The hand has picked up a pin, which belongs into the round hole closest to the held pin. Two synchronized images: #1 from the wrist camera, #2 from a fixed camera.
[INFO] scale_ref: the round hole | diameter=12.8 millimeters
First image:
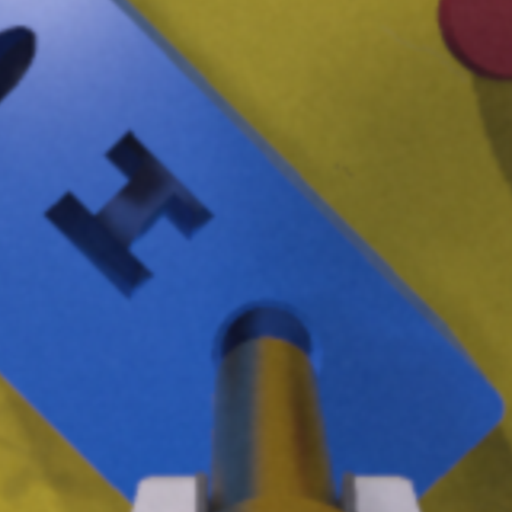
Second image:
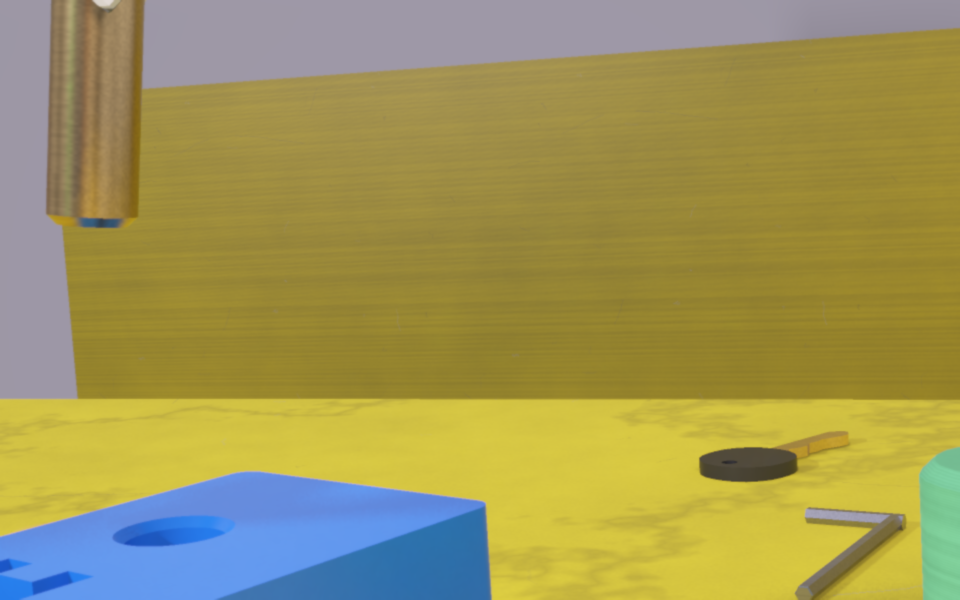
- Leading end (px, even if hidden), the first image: (266, 383)
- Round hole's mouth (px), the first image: (267, 354)
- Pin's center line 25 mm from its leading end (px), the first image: (272, 492)
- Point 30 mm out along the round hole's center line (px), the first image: (273, 419)
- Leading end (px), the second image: (91, 225)
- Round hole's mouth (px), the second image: (174, 530)
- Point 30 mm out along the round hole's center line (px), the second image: (154, 294)
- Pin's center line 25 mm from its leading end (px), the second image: (97, 18)
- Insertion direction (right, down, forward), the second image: [0.06, 0.99, 0.11]
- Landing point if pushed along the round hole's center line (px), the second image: (119, 537)
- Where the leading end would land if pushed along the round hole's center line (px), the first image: (258, 306)
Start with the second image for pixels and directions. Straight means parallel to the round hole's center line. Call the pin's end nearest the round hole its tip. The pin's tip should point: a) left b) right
b
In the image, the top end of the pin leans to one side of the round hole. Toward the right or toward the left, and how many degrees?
Toward the right, 6°
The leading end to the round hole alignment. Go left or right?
Right
